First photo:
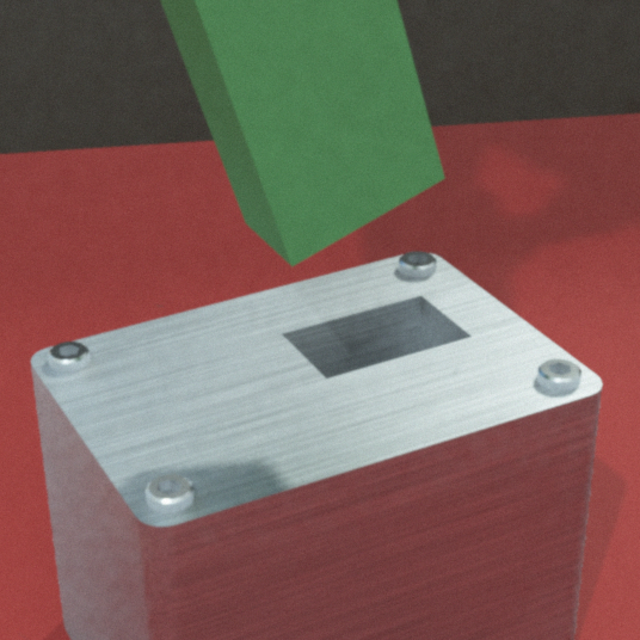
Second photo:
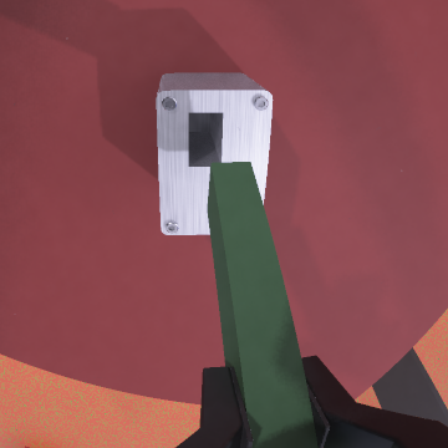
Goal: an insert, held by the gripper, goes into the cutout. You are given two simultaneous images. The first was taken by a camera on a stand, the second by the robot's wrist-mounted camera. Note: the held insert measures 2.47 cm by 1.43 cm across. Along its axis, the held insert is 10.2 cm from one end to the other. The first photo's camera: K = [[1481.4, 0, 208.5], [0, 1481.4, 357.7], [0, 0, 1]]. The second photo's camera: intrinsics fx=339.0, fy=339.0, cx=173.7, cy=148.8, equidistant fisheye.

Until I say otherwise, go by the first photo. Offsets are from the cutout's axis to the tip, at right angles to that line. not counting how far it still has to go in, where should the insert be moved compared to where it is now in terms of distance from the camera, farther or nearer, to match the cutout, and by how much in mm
farther, 10 mm
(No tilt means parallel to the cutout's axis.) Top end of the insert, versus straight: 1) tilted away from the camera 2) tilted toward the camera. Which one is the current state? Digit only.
2
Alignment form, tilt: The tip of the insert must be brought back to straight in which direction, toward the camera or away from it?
The tip must be brought back 10° toward the camera.
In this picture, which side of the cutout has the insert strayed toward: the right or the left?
It has strayed toward the left.
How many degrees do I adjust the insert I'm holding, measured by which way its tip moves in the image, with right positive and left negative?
-15°
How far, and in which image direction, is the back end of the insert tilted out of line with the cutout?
15° to the left
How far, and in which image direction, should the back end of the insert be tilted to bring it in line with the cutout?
15° to the right
